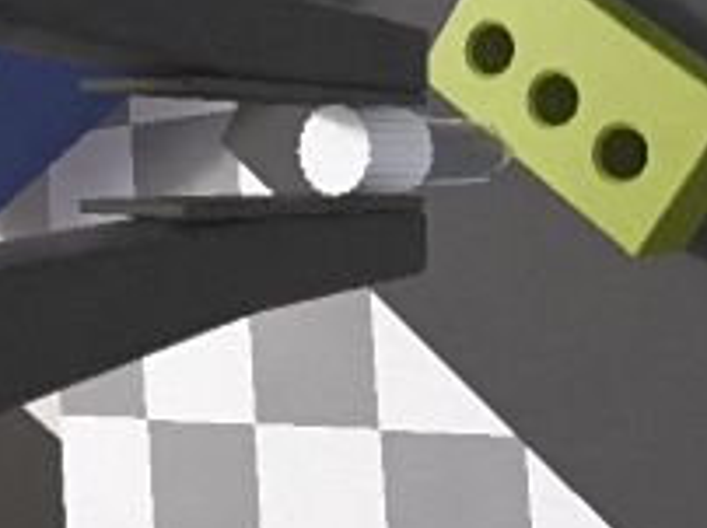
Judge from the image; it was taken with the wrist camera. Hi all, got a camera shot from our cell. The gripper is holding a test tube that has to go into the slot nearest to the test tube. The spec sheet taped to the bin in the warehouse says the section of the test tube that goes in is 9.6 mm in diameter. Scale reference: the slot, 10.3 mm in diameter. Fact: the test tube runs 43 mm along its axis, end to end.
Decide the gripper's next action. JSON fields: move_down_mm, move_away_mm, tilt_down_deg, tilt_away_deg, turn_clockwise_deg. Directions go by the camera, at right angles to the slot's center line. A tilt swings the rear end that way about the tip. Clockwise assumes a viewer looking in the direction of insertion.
{"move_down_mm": 0.0, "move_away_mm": 0.0, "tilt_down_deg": 0, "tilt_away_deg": 0, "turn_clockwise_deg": 0}
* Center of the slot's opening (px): x=620, y=153
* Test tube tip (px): x=507, y=152
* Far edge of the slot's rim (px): x=596, y=153
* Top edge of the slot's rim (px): x=621, y=126
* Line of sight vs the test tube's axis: 32°
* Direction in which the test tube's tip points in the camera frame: [0.54, 0.00, 0.84]
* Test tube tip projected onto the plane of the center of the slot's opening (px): x=620, y=153
